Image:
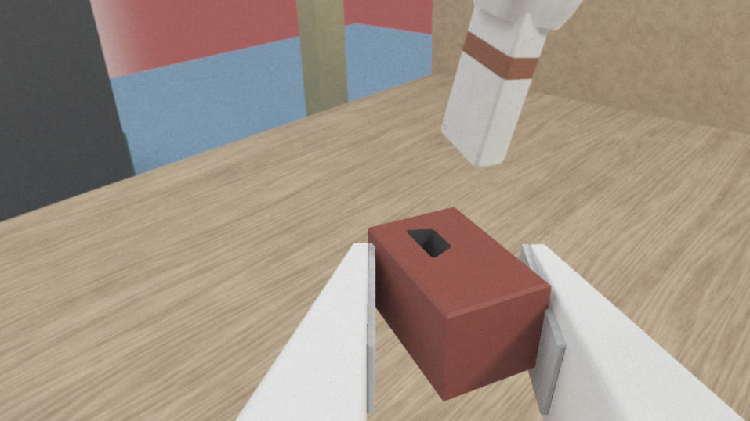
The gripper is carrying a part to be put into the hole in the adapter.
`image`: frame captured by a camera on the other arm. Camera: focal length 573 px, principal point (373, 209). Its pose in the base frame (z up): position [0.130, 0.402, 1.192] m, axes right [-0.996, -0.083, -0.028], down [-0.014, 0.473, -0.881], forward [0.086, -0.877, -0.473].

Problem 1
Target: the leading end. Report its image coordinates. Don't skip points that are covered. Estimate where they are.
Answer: (473, 149)

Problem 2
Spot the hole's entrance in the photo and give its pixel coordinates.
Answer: (430, 240)

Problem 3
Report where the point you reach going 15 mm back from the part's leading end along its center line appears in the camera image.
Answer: (514, 17)

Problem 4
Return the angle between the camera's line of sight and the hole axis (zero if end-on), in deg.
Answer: 59°

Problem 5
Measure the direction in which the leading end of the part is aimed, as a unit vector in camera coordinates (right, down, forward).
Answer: [-0.20, 0.86, 0.48]

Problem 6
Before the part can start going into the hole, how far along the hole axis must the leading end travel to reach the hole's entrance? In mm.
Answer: 29.2 mm

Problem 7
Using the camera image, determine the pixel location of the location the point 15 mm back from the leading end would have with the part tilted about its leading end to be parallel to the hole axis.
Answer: (481, 14)

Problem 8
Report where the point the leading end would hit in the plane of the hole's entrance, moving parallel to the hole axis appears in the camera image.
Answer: (462, 343)

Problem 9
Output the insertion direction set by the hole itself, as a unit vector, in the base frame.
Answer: [0.00, 0.00, -1.00]

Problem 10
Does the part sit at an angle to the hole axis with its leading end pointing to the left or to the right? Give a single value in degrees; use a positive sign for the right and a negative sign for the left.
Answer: -13

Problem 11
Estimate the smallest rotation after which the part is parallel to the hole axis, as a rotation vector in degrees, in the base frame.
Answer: [0, 13, 0]

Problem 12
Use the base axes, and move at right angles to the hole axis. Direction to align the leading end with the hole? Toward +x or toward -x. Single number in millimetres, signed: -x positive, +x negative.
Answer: -4.3

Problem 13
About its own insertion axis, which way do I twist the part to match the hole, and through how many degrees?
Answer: Counterclockwise, through 7 degrees.

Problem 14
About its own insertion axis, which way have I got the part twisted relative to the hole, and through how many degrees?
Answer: Clockwise, through 7 degrees.

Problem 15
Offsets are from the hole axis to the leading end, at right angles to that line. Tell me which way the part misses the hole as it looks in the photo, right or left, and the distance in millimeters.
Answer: Right, 5.6 millimeters

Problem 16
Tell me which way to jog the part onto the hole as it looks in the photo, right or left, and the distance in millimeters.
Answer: Left, 5.6 millimeters

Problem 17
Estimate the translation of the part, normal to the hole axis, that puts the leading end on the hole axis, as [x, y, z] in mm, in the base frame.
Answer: [4.3, -27.4, 0.0]

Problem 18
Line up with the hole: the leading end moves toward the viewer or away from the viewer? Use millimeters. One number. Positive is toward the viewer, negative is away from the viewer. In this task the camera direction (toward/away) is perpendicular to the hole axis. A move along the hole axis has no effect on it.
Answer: -27.1

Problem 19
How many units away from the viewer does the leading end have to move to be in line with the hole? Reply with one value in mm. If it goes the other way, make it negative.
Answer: 27.1
